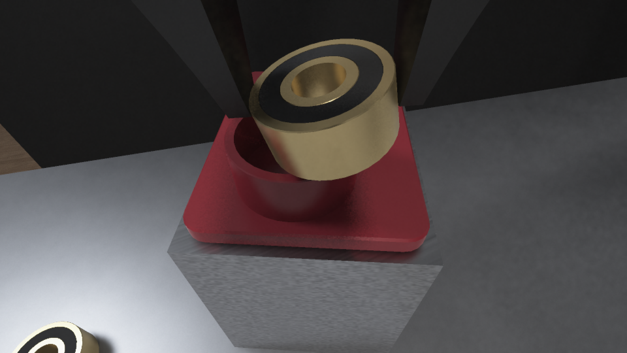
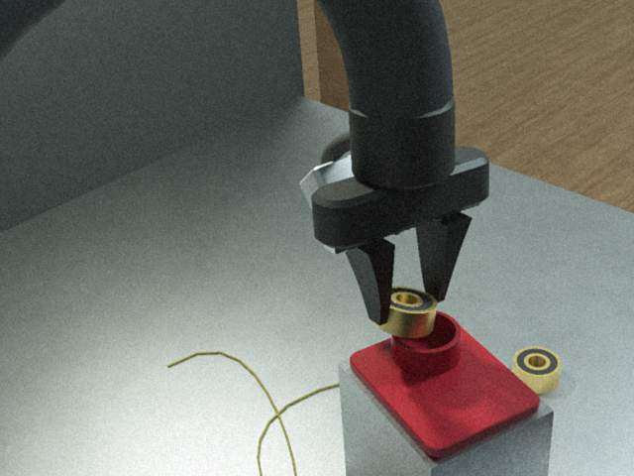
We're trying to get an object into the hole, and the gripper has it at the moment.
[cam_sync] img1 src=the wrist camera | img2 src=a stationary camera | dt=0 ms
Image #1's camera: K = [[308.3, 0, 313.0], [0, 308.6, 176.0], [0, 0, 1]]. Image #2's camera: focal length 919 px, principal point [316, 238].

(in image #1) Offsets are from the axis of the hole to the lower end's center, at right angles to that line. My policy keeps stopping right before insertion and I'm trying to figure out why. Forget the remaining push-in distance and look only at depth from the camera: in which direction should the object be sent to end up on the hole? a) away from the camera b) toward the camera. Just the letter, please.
a
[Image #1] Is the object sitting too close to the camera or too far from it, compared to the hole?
Too close
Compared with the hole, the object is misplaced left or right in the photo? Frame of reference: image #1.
Right
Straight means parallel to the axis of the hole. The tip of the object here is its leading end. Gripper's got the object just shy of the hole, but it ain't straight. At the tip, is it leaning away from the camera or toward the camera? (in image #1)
Away
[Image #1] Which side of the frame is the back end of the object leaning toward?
Left
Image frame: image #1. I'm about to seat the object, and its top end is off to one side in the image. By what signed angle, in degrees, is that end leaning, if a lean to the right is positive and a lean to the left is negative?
-14.3°
